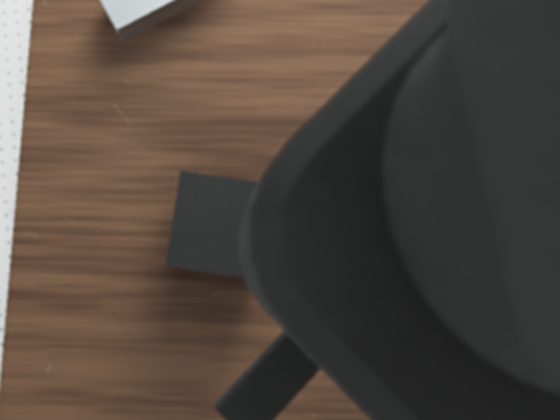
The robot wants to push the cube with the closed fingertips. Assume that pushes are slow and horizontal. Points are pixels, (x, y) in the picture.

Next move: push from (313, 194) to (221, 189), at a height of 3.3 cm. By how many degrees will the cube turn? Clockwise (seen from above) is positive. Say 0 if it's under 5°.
-42
